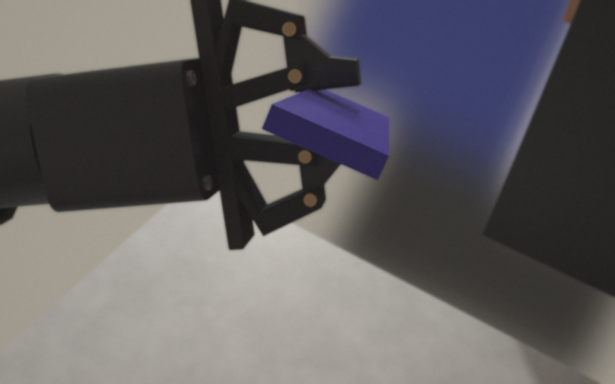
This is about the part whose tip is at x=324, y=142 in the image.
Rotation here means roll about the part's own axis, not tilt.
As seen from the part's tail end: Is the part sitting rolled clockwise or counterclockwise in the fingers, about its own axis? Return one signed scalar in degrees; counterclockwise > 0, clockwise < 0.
30
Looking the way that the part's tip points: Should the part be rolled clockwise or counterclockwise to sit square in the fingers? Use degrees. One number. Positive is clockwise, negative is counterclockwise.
30
